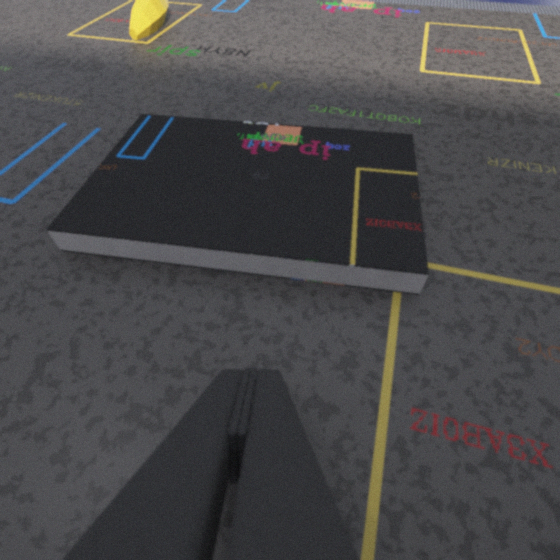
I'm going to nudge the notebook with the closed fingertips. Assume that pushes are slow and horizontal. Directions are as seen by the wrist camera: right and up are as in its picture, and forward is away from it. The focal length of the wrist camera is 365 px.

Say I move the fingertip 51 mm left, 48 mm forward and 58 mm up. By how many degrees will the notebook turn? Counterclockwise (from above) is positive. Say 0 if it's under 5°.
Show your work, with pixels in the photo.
The push goes from [251, 386] to [140, 218].
In the photo, it goes mostly up.
The center of mass is at [253, 186].
The push's line passes left of the center of mass.
Pushing up, left of the center of mass, turns it clockwise.
Answer: -16
